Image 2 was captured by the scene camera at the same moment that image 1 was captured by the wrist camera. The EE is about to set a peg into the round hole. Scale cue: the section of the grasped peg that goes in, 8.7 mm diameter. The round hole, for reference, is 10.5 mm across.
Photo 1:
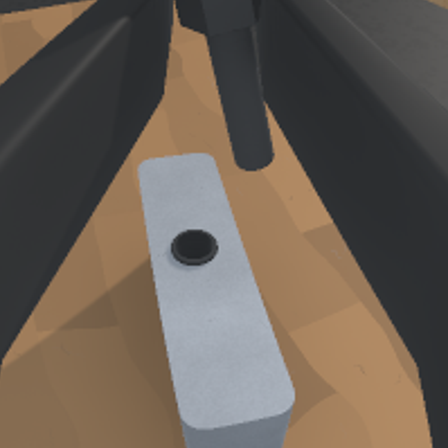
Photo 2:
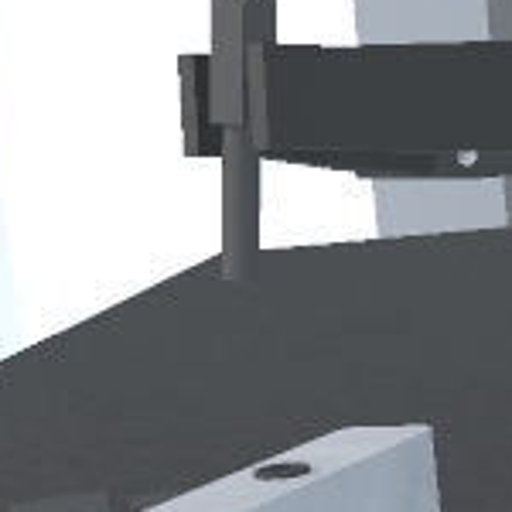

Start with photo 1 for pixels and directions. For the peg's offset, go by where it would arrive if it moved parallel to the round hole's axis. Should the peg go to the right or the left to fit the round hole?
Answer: It should go to the left.
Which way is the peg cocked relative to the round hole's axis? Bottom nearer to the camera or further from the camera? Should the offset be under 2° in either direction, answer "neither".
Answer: neither
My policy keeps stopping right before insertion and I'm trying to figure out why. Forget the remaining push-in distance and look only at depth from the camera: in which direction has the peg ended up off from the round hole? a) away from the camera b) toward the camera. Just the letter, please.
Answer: b
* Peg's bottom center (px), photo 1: (254, 157)
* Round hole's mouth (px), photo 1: (194, 245)
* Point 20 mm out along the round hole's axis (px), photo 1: (191, 196)
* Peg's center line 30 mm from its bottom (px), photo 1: (229, 40)
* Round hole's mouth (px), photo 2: (281, 467)
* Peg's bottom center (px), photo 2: (240, 277)
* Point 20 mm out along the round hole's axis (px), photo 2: (270, 380)
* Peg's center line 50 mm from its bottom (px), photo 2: (243, 54)
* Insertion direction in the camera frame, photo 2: [0.11, 0.97, 0.24]
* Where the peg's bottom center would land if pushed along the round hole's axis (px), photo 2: (262, 456)
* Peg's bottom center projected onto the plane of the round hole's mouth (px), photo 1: (250, 271)
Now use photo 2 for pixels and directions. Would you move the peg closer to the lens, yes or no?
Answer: Yes
